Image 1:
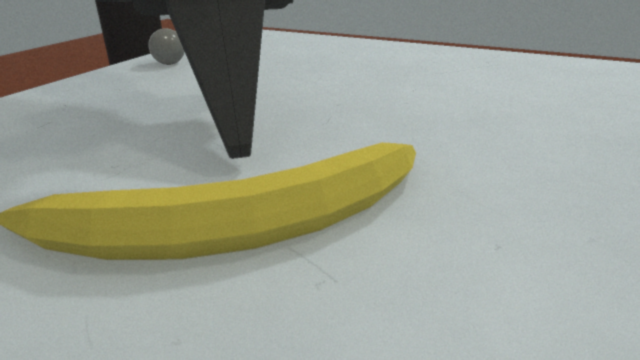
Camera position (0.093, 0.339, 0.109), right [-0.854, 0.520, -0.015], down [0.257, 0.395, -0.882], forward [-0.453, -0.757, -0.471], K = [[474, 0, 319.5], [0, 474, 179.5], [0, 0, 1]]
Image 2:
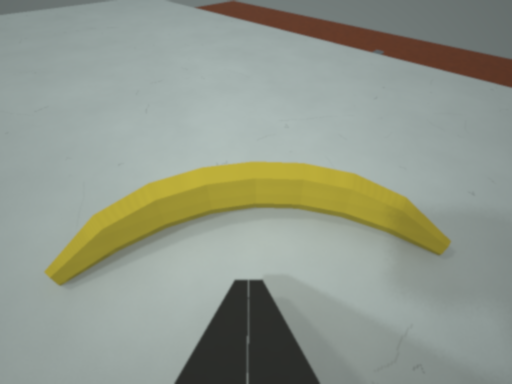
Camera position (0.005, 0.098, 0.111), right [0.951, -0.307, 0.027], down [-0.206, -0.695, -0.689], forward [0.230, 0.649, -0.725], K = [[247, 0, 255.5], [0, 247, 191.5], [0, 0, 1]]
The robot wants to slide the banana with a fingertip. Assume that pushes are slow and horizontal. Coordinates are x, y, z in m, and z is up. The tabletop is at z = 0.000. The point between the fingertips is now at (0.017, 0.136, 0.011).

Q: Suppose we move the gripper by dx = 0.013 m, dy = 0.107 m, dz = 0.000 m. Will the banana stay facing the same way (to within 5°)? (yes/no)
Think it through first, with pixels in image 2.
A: The push goes from (248, 290) to (222, 139).
In image 2, it goes mostly up.
The center of mass is at (255, 200).
The push's line passes left of the center of mass.
Pushing up, left of the center of mass, turns it clockwise.
Answer: no

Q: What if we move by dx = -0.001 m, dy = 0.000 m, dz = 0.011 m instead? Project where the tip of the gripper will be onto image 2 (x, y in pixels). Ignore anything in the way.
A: (245, 280)

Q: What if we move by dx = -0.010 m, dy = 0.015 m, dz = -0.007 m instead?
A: (219, 272)
